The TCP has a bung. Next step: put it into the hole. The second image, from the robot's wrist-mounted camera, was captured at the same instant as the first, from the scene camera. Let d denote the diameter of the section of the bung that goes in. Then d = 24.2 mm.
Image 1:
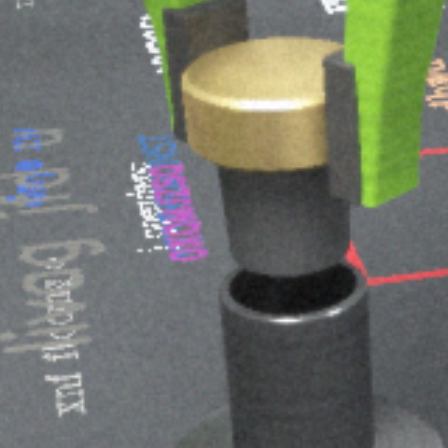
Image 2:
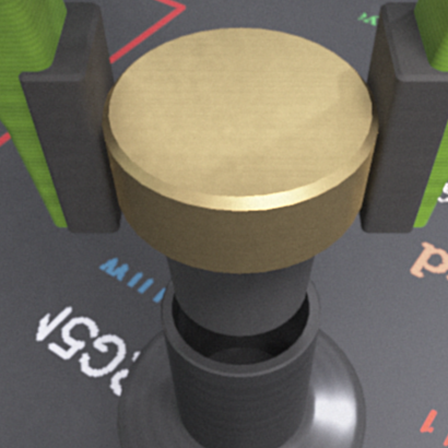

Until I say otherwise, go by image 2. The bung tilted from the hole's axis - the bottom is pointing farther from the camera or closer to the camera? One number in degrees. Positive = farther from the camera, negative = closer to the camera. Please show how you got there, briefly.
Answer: If it were straight, the bung would be seen about 37° from end-on
It's seen about 37° from end-on
Its back end leans 37 - 37 = 0°
=> 0

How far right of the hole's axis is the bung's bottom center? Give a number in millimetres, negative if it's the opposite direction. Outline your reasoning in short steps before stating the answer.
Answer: Bottom at (240, 279), hole at (240, 304)
Gap along the axis ≈ 7.6 mm
Pushed straight in, it lands at (240, 305)
Its miss has a component of 0.0 px right
Scale that way ≈ 5.66 px/mm
Offset = 0.0 / 5.66 = 0.0 mm
=> 0.0

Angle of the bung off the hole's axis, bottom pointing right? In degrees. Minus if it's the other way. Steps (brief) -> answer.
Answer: Bottom at (240, 279)
30 mm back along its center line: (240, 138)
If it were straight, that would be at (239, 137)
The difference has a component of 1.3 px right
At about 7.75 px/mm, that's 1.3 / 7.75 = 0.2 mm
Its back end leans asin(0.2 / 30) = 0° that way
=> 0
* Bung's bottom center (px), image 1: (290, 248)
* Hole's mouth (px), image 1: (293, 284)
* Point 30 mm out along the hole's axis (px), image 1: (282, 137)
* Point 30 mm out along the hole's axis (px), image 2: (239, 180)
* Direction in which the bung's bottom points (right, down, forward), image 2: [0.00, 0.58, 0.81]
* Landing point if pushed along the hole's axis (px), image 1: (292, 284)
